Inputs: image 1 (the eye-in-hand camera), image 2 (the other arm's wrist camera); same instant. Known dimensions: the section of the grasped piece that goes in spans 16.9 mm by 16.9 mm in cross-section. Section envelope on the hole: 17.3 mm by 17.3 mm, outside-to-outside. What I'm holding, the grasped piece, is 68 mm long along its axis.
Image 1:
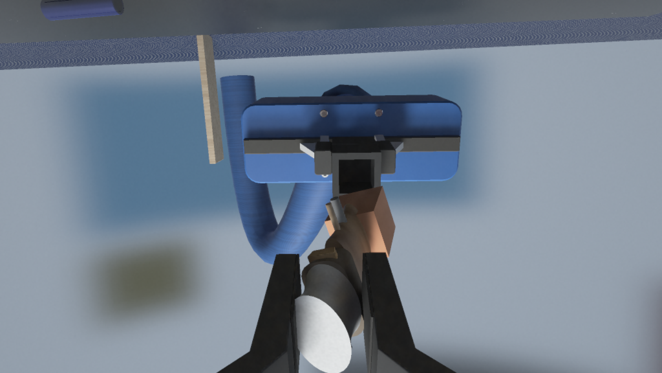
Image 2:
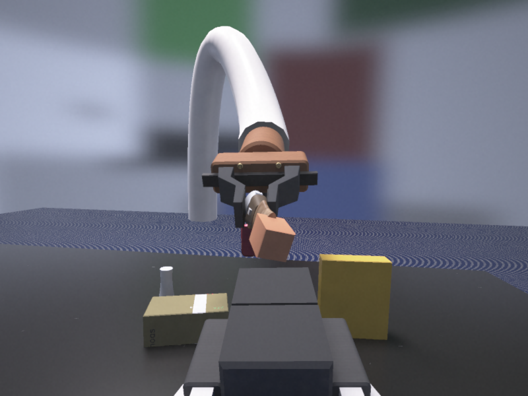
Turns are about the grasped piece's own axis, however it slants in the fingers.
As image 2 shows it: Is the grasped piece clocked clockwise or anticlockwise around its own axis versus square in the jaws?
Clockwise
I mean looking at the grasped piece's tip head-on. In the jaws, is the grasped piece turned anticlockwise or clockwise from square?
Clockwise
